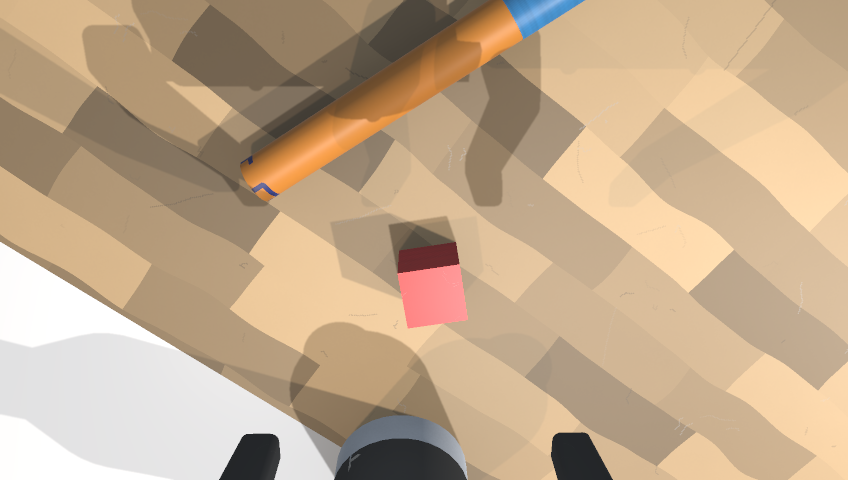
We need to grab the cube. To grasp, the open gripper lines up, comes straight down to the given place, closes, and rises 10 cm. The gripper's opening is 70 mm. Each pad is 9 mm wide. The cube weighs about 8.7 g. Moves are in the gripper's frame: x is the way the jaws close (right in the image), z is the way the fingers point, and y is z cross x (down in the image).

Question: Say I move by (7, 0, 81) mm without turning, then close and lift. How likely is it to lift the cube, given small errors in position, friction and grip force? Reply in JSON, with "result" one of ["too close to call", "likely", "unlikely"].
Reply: {"result": "too close to call"}
